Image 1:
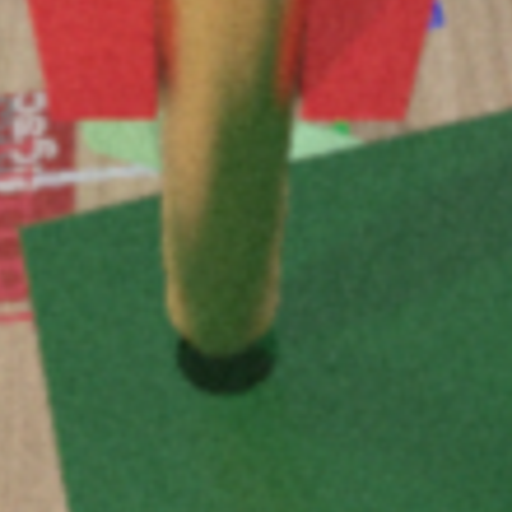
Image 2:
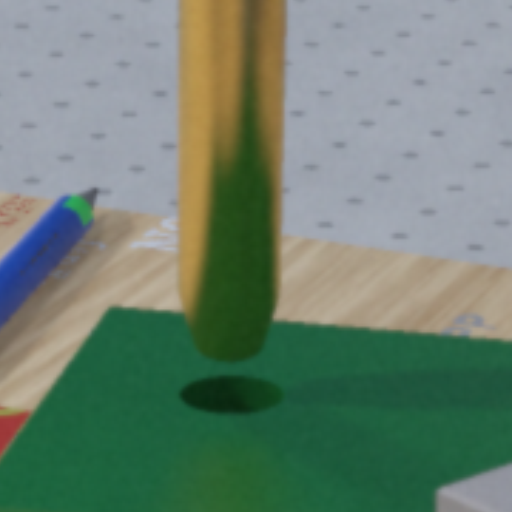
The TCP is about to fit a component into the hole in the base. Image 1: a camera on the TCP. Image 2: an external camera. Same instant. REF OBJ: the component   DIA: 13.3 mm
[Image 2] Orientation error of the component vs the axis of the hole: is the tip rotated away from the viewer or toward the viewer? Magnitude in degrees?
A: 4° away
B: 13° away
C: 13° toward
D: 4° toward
B
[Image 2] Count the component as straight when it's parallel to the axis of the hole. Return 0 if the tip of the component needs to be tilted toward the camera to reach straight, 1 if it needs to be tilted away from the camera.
0
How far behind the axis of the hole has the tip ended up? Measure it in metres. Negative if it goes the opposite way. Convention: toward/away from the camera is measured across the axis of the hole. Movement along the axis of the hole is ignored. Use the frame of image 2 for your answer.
-0.0006
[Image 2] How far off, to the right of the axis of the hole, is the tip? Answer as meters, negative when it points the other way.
-0.0003
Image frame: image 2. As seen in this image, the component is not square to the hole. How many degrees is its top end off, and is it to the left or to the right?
2 degrees, to the right
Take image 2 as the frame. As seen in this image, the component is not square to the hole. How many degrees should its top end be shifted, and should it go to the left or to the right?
2 degrees, to the left
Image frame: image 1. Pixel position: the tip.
[221, 323]
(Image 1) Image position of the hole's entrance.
[227, 350]
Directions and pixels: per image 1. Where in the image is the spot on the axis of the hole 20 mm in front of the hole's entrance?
[210, 262]
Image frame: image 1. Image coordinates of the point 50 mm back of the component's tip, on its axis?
[227, 130]
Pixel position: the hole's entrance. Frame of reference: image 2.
[232, 394]
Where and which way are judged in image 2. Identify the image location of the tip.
[228, 342]
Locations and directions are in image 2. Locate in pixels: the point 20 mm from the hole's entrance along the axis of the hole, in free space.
[229, 250]
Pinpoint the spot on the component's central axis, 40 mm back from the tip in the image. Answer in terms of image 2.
[231, 73]
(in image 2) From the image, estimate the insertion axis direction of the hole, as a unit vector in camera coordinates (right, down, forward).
[-0.05, 0.87, 0.50]
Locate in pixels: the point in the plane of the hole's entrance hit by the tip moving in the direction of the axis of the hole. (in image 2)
[229, 396]
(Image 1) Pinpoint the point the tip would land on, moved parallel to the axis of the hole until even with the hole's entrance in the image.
[227, 355]
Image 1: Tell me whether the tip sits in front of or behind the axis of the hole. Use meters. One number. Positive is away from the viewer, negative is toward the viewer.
-0.0007
